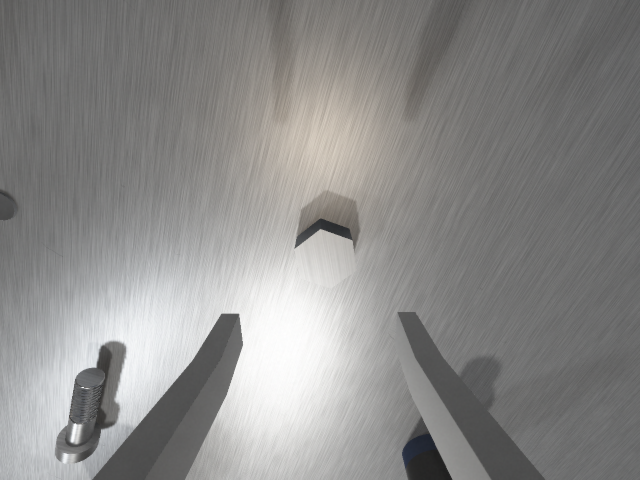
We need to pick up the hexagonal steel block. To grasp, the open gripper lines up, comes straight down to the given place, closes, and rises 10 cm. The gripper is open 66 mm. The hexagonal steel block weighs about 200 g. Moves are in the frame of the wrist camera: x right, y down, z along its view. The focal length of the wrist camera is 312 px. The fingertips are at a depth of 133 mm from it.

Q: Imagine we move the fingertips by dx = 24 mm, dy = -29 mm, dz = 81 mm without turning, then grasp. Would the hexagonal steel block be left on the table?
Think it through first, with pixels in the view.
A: Open fingertips: (306, 254) and (402, 253)
Their height above the table: 9 mm
Way in: a finger hits the hexagonal steel block at (305, 273).
Answer: Yes
